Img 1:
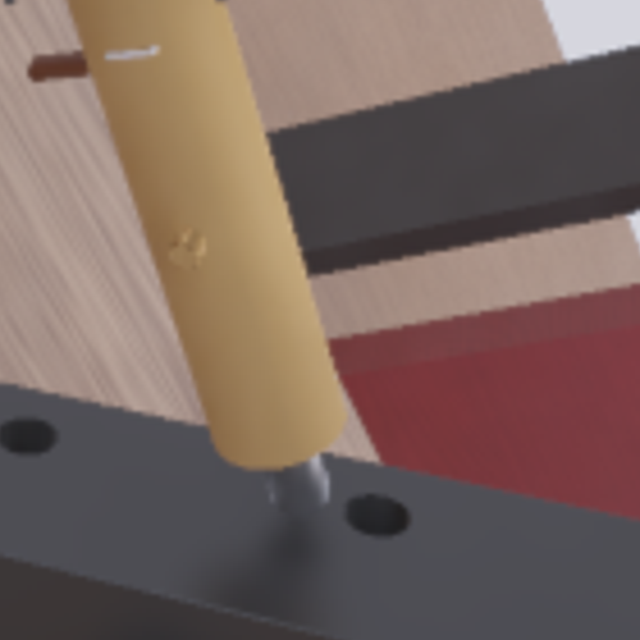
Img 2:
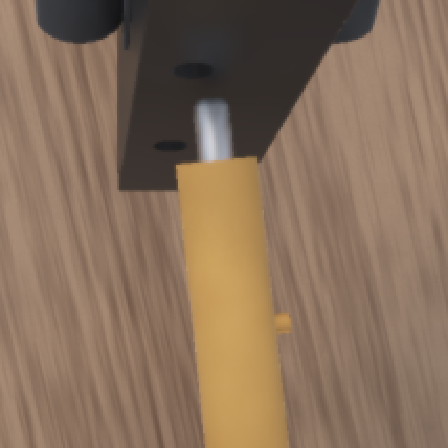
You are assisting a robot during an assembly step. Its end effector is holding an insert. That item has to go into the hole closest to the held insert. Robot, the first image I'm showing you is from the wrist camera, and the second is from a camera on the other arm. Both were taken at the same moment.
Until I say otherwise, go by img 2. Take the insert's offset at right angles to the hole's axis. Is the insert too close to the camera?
No.
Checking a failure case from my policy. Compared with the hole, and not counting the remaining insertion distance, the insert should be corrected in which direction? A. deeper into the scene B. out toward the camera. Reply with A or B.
B
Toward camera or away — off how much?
5 mm away from the camera.
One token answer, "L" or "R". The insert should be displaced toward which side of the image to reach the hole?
L
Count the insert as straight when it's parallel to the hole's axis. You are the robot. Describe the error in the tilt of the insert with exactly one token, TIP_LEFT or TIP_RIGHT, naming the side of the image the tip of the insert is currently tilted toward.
TIP_LEFT
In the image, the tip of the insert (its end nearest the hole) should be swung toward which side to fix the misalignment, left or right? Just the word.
right
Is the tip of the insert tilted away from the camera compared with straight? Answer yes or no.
no
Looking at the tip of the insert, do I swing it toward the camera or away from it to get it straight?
Away
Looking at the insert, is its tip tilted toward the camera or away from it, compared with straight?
toward
